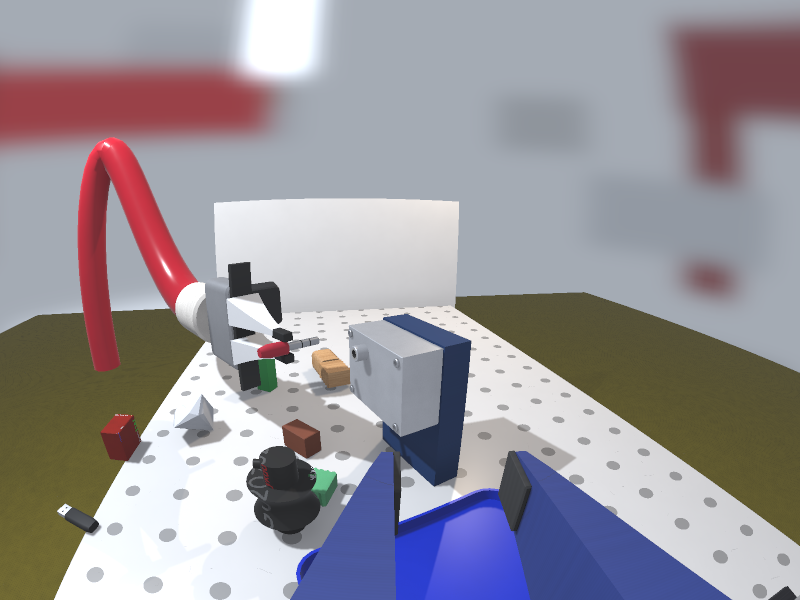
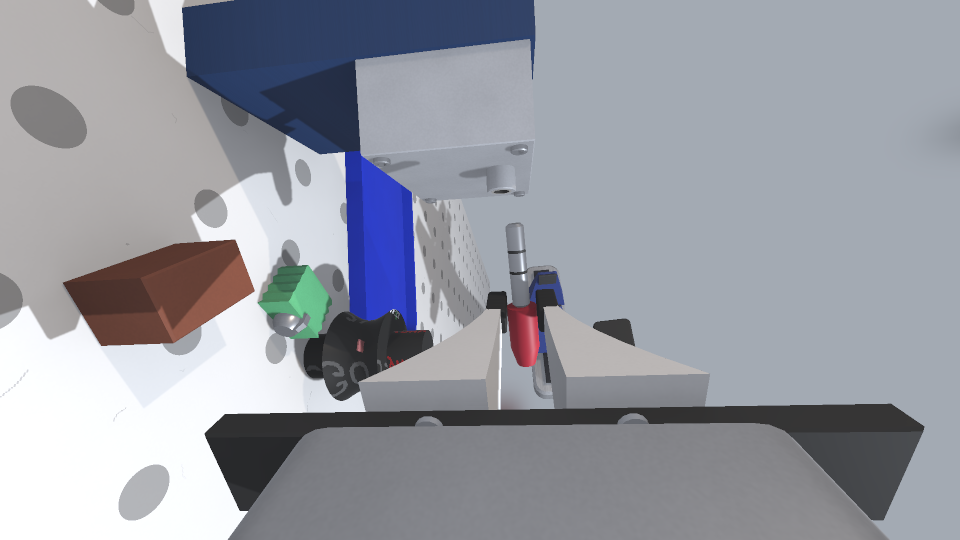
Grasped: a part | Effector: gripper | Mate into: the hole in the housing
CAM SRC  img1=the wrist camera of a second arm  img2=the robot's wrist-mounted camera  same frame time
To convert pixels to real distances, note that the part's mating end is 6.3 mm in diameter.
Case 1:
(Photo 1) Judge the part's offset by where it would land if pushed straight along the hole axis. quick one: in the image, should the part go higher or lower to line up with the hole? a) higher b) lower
b
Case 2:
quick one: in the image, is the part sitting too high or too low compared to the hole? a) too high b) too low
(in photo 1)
a
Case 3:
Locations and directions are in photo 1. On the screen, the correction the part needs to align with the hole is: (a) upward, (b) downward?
(b) downward
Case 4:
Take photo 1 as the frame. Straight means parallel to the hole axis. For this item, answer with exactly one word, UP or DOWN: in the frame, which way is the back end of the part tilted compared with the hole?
DOWN
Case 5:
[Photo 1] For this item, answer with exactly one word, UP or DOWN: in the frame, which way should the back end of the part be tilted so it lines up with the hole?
UP
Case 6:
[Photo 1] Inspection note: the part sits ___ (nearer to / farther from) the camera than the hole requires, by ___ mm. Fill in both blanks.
Farther from, 25.8 mm
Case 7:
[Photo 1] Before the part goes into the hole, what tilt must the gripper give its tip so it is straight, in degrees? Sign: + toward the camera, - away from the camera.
+14°
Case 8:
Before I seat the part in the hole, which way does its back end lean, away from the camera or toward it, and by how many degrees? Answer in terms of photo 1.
Toward the camera, by 14 degrees.
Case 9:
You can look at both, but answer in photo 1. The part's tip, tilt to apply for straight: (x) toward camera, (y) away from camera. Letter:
x
